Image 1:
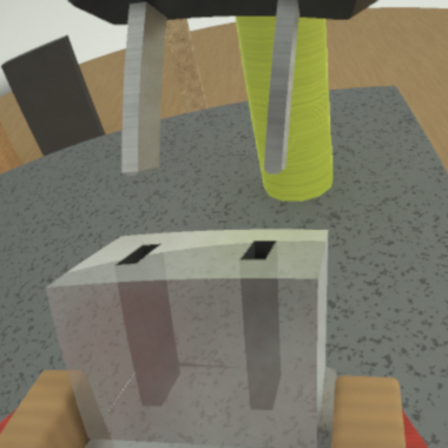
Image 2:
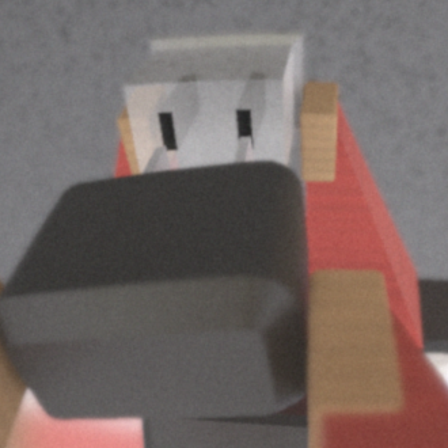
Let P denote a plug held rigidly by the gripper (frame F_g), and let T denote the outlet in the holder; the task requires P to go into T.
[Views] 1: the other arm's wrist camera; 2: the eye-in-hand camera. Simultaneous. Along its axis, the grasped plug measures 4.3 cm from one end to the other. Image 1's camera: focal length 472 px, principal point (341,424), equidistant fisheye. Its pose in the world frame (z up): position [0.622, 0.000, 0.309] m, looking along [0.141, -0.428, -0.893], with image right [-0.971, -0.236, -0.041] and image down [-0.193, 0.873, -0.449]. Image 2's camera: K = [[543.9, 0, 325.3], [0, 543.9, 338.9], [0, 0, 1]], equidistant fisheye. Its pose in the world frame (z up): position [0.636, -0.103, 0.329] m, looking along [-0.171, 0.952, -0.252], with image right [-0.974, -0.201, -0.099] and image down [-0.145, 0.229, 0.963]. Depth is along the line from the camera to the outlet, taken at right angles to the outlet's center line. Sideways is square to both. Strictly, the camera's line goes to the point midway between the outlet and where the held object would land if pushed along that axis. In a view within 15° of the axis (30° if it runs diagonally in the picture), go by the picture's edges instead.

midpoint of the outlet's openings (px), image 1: (197,250)
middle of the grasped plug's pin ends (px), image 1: (206,171)
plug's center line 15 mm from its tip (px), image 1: (216,17)
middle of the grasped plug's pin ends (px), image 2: (206,159)
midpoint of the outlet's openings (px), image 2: (205,130)
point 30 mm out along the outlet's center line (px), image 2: (154,247)
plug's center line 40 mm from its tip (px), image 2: (144,359)
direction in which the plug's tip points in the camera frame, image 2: [-0.03, -0.71, 0.70]
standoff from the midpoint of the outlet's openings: 8.1 mm
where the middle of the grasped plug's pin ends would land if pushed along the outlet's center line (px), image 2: (216,134)
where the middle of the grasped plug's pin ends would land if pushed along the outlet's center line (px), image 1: (211,252)
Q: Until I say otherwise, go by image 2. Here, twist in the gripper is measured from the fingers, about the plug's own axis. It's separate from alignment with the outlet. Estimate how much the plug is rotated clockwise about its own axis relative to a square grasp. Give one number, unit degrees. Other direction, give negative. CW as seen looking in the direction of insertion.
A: -4.9
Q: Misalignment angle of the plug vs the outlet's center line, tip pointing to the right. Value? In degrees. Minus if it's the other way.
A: -1.5
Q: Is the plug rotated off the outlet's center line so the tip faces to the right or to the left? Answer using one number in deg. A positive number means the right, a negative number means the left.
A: -1.5
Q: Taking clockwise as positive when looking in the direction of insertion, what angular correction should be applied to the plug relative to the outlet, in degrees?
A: 4.1°
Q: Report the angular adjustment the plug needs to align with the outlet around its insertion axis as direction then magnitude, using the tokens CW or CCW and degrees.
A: CW 4.1
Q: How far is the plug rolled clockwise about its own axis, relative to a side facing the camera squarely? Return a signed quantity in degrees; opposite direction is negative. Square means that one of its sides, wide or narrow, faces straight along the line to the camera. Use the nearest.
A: -27.3
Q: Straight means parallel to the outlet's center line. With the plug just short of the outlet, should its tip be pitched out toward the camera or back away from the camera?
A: Out toward the camera
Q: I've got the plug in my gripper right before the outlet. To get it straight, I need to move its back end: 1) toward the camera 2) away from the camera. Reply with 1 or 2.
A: 2
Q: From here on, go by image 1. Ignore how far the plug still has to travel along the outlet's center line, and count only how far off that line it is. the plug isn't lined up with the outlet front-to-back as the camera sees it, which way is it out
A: forward, toward the camera
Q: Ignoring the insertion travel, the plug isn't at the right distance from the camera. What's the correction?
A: Move it farther from the camera.
